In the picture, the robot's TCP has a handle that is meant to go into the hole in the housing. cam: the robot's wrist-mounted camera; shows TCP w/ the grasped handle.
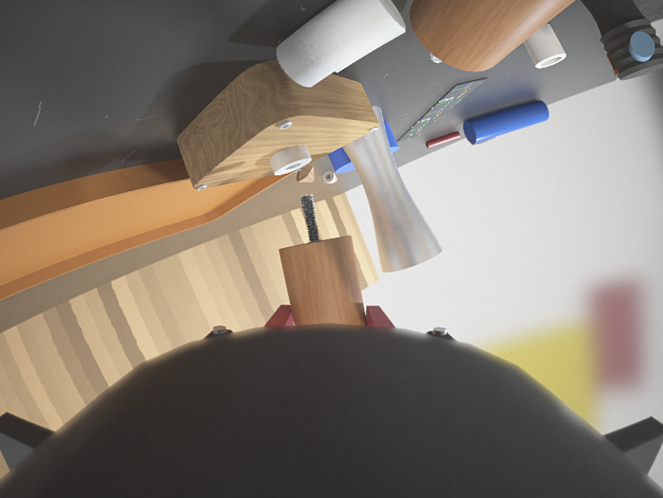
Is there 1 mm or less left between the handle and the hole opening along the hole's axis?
no
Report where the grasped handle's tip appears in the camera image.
(306, 195)
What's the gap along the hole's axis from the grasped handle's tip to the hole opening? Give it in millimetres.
14.4 mm
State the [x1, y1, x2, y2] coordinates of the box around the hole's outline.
[285, 163, 301, 170]
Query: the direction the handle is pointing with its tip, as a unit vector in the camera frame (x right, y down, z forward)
[-0.19, -0.98, -0.09]
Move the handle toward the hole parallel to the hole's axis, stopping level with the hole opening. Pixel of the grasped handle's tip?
(293, 165)
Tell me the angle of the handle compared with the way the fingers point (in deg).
88 degrees
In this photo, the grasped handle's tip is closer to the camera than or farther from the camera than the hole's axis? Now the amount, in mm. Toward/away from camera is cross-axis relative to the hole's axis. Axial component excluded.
Hard to tell from this view: probably between 6.0 mm closer and 4.0 mm farther. A closer look or another angle would help.
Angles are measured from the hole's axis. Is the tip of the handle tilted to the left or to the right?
The tip is tilted to the right.
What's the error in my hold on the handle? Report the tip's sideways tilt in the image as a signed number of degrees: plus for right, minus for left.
11°
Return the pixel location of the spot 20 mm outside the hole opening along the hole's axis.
(310, 208)
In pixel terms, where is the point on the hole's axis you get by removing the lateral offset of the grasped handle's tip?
(305, 196)
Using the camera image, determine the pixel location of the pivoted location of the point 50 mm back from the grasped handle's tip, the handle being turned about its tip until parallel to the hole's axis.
(349, 301)
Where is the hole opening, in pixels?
(293, 166)
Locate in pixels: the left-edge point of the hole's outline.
(285, 170)
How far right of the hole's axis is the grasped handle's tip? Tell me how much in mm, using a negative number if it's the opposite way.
0.5
